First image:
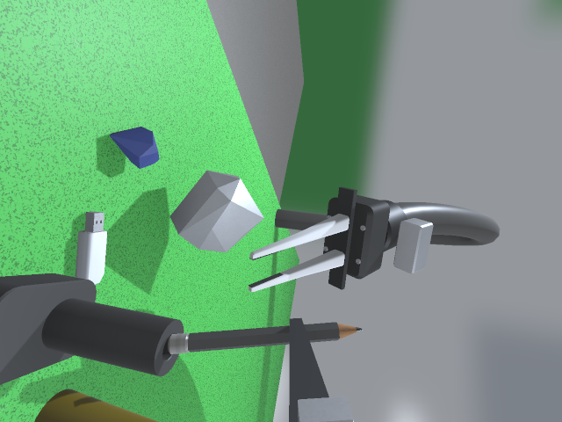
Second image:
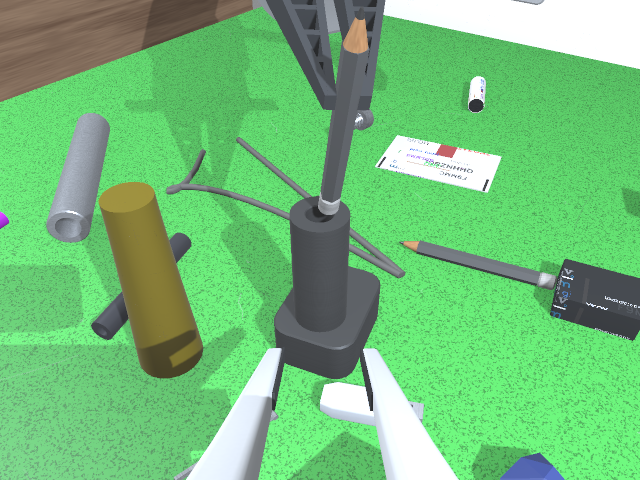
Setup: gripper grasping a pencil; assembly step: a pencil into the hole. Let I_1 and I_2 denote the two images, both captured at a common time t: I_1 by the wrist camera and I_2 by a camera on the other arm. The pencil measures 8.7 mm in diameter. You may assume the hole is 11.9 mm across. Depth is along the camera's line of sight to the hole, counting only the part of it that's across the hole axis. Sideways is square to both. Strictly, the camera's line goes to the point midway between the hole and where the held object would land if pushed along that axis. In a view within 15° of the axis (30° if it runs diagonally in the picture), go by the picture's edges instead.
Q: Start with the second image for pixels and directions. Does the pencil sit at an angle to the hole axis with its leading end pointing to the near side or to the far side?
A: far side
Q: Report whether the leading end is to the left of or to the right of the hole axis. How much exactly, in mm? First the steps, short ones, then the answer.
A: Leading end at [328, 208], hole at [319, 213]
Gap along the axis ≈ 1.2 mm
Pushed straight in, it lands at [328, 210]
Its miss has a component of 8.4 px right
Scale that way ≈ 2.37 px/mm
Offset = 8.4 / 2.37 = 3.5 mm
Answer: right, 3.5 mm
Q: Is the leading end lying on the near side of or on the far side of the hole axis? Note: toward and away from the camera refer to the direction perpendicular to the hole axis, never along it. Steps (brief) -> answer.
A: The second image: leading end at [328, 208], hole at [319, 213]
The first image: leading end at [169, 344], hole at [170, 347]
Let g be the gap along the axis, d the offset away from the second image's camera, and s the offset to the right in the second image
s ≈ 3.5 mm
In the second image it looks 2.2 mm out along the axis: 0.8 g + 0.59 d - 0.01 s = 2.2
In the first image it looks -0.6 mm out along the axis: 0.9 g - 0.31 d - 0.29 s = -0.6
Solving: g = 1.2 mm, d = 2.2 mm
Answer: far side
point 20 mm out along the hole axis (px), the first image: [208, 355]
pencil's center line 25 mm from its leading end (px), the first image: [223, 340]
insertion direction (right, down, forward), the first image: [-0.97, -0.12, 0.20]
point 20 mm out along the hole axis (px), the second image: [319, 172]
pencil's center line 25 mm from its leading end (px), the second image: [334, 169]
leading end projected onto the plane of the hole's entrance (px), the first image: [167, 343]
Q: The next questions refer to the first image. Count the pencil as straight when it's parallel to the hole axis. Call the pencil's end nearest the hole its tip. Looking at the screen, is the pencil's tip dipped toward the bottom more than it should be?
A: Yes
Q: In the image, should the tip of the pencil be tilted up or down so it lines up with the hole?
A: up
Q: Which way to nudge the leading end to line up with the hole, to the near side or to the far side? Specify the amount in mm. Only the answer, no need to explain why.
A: far side, 4.0 mm
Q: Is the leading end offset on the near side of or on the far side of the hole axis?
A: near side
